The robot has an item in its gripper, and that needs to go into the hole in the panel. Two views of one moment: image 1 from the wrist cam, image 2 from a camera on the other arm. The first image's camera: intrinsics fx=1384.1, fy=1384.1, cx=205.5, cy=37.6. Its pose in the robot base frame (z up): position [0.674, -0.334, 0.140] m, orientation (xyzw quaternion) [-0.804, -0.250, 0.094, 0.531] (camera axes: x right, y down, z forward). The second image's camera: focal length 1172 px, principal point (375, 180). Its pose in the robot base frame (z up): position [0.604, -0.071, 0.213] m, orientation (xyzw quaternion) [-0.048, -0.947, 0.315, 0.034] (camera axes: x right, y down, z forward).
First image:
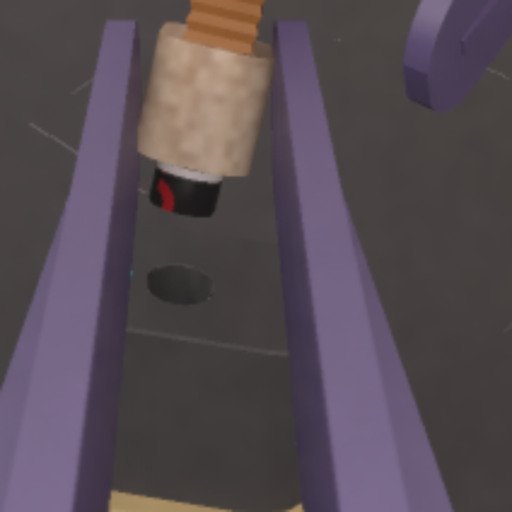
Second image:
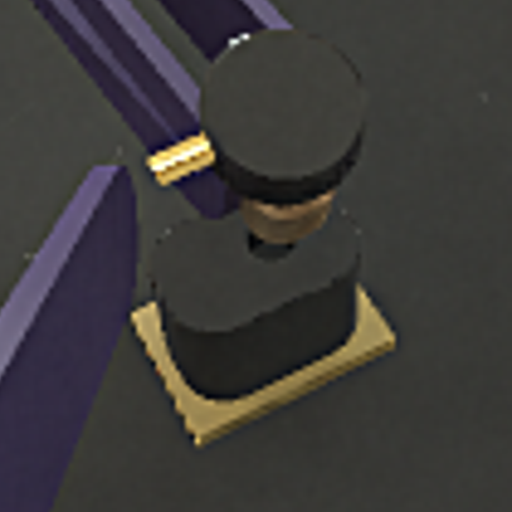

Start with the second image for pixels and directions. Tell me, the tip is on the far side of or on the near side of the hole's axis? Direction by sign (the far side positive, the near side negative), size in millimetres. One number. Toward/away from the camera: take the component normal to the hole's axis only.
1.2
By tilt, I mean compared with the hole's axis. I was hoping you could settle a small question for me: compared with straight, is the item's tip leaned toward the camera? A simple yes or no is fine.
No
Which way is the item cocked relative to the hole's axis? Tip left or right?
Left
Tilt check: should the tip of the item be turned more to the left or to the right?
right
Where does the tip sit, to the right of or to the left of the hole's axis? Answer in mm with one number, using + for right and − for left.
0.7
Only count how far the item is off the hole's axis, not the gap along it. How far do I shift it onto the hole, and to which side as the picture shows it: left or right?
0.7 mm to the left
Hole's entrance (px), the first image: (180, 283)
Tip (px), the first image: (181, 207)
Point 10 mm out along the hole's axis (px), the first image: (188, 221)
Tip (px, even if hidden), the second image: (272, 194)
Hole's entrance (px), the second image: (270, 239)
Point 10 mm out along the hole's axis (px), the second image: (268, 208)
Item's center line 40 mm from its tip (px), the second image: (283, 113)
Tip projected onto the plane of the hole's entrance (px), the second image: (274, 234)
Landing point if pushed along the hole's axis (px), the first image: (171, 285)
